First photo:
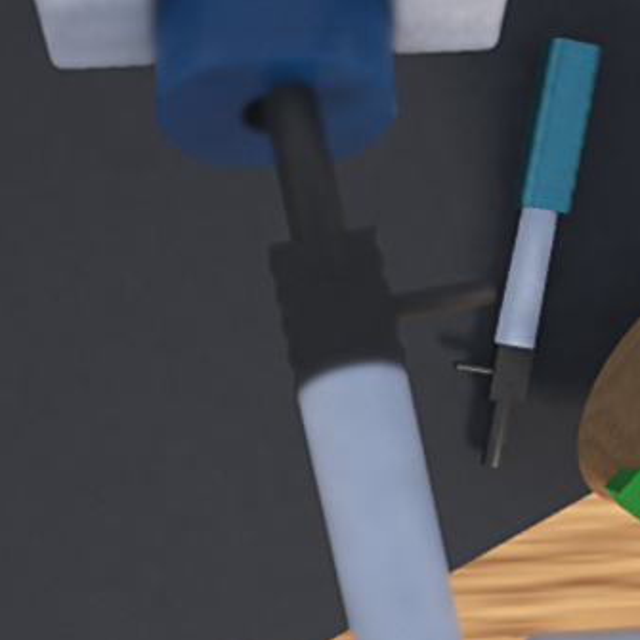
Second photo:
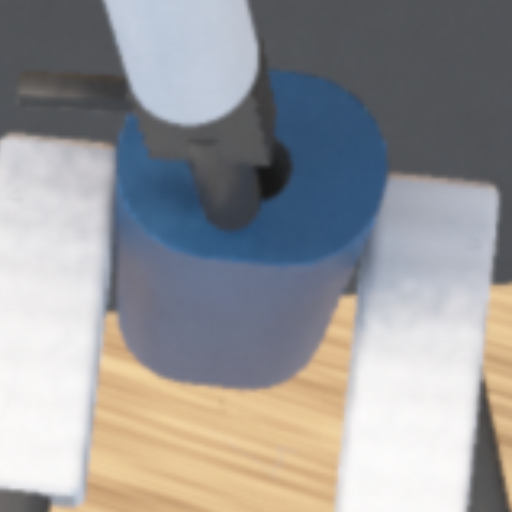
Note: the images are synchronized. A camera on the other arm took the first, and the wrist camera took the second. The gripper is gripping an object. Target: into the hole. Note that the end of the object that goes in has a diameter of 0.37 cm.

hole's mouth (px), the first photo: (271, 115)
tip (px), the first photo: (289, 96)
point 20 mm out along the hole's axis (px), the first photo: (280, 375)
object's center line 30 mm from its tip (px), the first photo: (380, 516)
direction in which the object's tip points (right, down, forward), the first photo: [-0.17, -0.94, 0.31]
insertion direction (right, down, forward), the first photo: [-0.02, -0.93, 0.36]
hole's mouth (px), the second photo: (256, 166)
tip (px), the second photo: (231, 203)
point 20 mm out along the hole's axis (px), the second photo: (279, 56)
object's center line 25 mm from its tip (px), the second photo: (184, 33)
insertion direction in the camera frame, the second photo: [0.03, 0.06, 1.00]
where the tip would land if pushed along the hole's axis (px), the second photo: (231, 205)
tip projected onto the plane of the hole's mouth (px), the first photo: (289, 91)
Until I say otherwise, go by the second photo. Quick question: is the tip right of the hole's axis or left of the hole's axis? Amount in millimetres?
left, 1 mm
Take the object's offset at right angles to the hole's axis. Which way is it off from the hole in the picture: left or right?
Left
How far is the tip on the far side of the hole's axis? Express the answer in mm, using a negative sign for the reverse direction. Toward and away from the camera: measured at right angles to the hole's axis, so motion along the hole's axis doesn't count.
-3
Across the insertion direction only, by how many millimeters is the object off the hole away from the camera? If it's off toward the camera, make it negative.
-3 mm
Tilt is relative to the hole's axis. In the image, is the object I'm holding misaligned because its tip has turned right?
Yes
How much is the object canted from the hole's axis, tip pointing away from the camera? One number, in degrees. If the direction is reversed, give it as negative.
-3
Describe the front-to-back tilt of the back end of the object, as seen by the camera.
Leaning away from the camera
